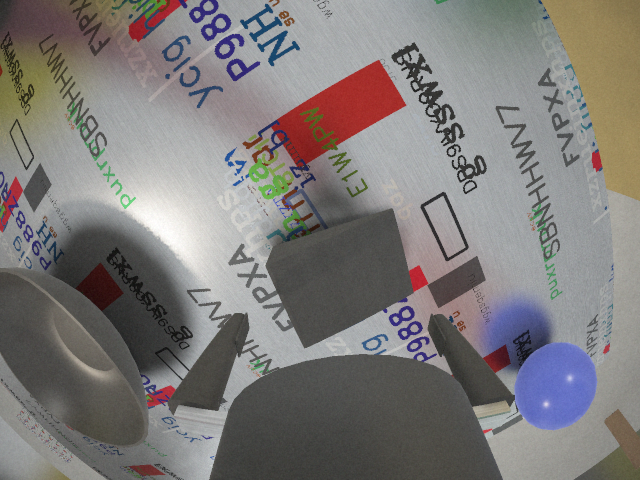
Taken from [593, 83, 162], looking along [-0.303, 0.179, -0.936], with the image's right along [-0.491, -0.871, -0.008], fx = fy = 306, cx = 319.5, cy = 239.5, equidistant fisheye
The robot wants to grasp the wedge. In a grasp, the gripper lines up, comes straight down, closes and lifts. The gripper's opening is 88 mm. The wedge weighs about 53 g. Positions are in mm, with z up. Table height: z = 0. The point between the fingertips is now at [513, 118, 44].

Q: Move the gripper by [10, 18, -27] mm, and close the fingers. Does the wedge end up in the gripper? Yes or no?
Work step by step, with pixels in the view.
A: Open fingertips: [223, 292] and [379, 295]
Their height above the table: 17 mm
Way in: clear.
The fingers overlap it by 10 mm from their tips.
They meet a corner or a slope.
That's too steep for friction to hold.
Answer: No

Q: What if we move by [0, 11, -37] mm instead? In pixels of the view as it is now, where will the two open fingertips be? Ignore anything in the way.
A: [247, 291] and [394, 293]

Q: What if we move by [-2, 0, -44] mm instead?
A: [266, 281] and [409, 282]
